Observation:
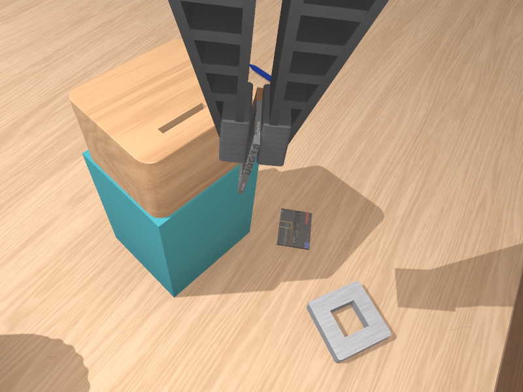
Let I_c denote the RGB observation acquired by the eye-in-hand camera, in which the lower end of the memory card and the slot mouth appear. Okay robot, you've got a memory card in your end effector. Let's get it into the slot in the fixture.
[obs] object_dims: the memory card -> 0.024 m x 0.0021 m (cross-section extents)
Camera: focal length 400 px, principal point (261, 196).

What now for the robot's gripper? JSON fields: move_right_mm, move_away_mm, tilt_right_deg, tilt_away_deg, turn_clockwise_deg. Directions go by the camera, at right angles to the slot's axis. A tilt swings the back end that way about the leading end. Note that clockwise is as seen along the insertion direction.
{"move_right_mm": -24.2, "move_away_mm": 33.7, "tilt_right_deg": -6, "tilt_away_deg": 7, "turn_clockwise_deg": 41}
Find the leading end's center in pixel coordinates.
(242, 167)
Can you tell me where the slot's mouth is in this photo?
(183, 117)
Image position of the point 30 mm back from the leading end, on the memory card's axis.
(257, 118)
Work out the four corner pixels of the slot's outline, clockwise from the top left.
(157, 129), (201, 102), (207, 106), (162, 133)
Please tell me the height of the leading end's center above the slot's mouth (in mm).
5.8 mm
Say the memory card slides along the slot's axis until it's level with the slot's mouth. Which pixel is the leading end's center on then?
(241, 176)
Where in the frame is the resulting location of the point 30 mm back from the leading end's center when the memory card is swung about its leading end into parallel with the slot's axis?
(247, 109)
